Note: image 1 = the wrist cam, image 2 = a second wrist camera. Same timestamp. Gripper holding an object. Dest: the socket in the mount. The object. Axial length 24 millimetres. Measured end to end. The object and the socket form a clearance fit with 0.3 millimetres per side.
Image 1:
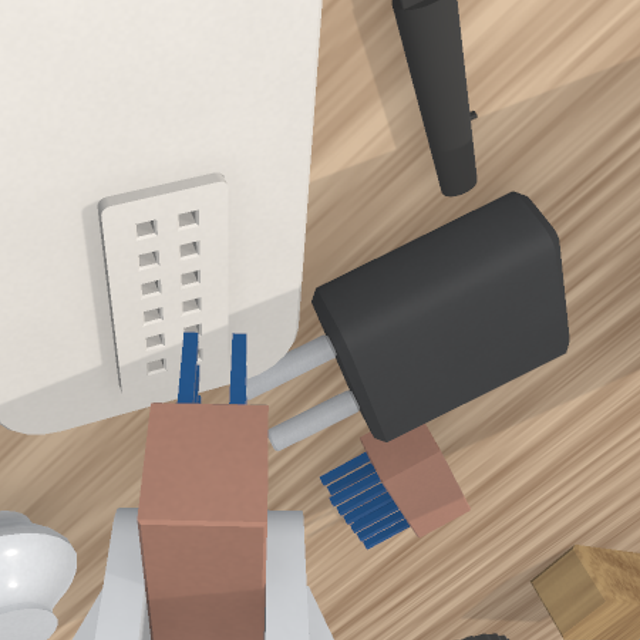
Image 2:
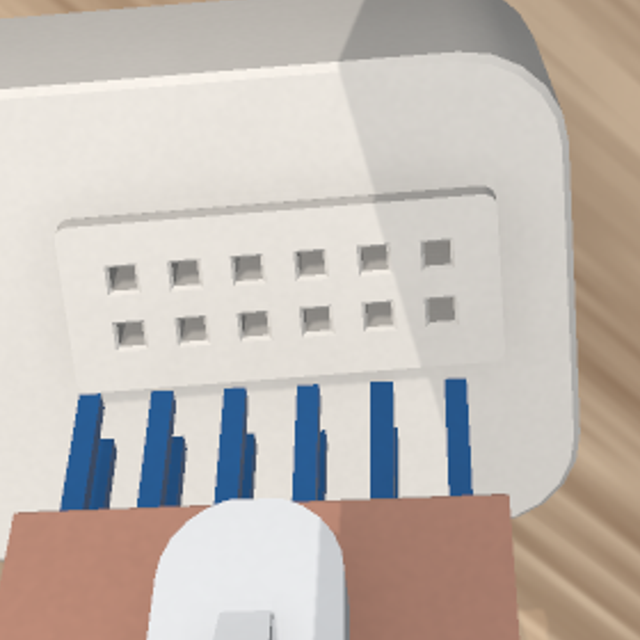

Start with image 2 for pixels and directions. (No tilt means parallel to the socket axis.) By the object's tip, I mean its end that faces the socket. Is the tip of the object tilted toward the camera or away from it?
toward
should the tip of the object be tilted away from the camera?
yes
